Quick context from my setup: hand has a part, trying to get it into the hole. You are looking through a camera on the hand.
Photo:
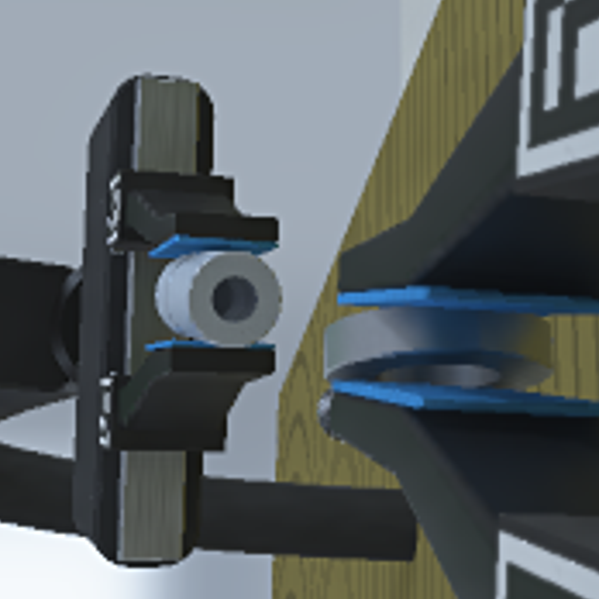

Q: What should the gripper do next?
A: Tilt the part's rear end 17° down in the image, pivoting on its tip. Move the part 2.1 mm left and 13.9 mm up in the image. Then guide it straight in.

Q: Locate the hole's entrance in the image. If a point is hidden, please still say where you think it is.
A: (234, 299)

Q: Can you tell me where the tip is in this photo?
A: (344, 413)

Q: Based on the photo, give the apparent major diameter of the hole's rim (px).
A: 47 px

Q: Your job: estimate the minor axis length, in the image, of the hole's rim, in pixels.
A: 45 px

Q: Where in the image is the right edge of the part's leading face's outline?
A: (372, 412)

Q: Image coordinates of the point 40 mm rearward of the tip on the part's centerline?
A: (450, 346)

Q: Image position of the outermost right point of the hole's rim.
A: (257, 299)

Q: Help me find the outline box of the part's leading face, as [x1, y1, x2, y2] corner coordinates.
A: [317, 385, 372, 442]

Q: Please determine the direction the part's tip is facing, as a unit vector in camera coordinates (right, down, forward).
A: [-0.24, 0.29, 0.93]

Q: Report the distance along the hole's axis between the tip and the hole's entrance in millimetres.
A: Unclear from nearly end-on: roughly 38 to 61 mm. A side view would help.
